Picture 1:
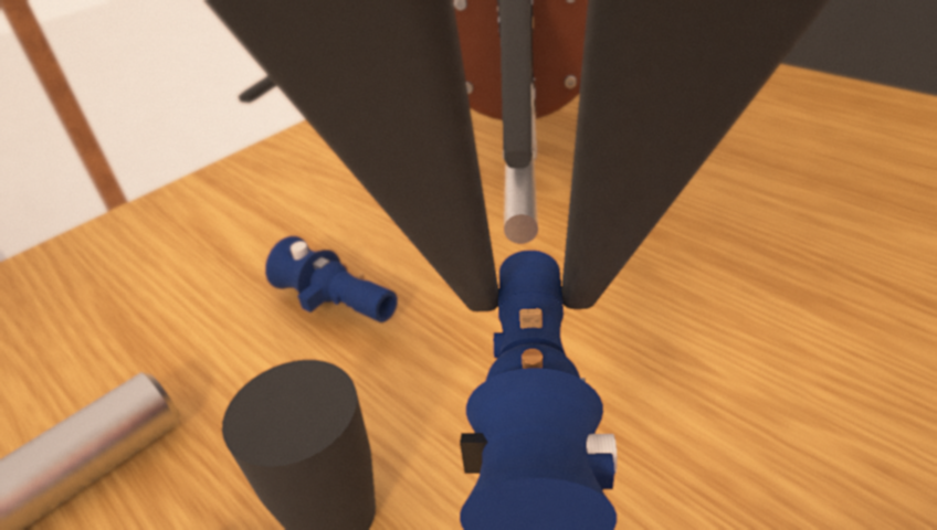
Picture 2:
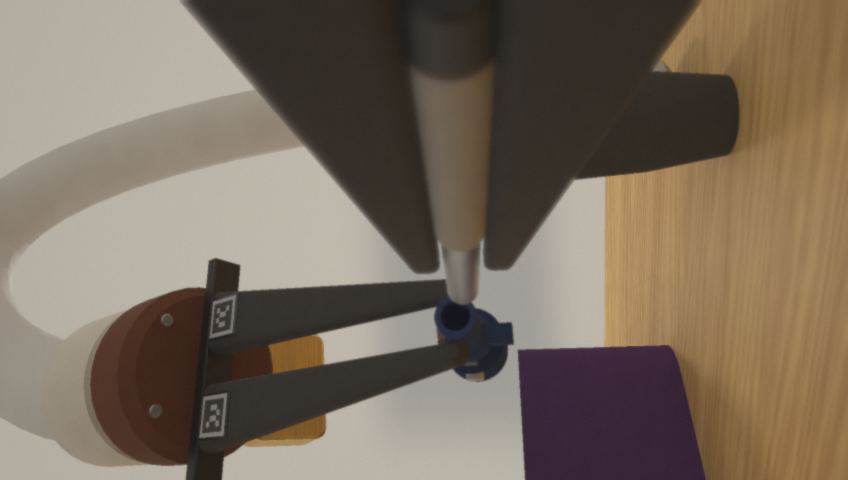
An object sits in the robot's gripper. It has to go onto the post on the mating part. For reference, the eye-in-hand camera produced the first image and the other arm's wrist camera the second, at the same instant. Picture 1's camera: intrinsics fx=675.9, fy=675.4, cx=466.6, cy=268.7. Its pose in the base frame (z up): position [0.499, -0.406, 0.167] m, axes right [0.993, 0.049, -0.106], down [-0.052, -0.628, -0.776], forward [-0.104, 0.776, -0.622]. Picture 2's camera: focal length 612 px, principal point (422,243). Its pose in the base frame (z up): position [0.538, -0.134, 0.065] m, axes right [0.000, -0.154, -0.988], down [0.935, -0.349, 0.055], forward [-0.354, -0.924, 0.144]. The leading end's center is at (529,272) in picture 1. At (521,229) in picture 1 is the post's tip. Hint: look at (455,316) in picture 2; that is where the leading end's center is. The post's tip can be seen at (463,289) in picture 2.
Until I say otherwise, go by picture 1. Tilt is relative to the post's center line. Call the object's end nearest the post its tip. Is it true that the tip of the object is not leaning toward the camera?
No
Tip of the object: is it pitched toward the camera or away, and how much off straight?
Toward, 7°
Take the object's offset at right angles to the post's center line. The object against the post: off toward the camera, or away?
toward the camera
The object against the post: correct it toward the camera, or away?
away
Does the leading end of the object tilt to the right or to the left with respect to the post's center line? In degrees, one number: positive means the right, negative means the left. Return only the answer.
0
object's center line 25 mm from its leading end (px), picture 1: (532,369)
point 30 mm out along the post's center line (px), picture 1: (522,310)
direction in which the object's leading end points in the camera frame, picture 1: [0.05, -0.66, 0.75]
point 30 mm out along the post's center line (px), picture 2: (464,317)
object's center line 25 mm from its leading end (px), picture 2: (467,334)
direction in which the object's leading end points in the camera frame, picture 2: [-0.20, -0.34, -0.92]
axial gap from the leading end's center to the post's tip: 21 mm
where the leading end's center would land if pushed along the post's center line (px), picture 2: (453,295)
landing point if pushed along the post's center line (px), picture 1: (527,219)
